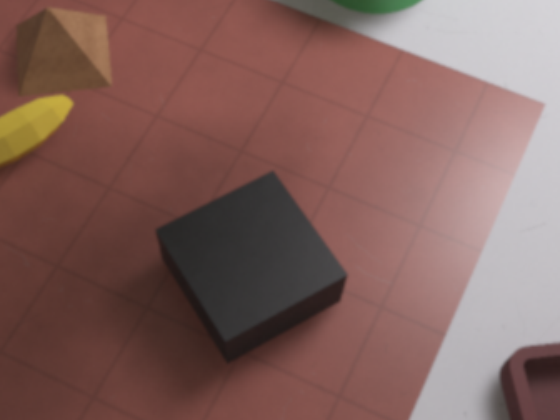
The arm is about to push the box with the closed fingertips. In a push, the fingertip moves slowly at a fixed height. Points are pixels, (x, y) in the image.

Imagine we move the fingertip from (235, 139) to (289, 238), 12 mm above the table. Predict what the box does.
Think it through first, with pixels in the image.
In the image, it goes mostly down.
The center of mass is at (250, 266).
The push's line passes right of the center of mass.
Pushing down, right of the center of mass, turns it clockwise.
Answer: It slides, and turns clockwise by about 35° (seen from above).
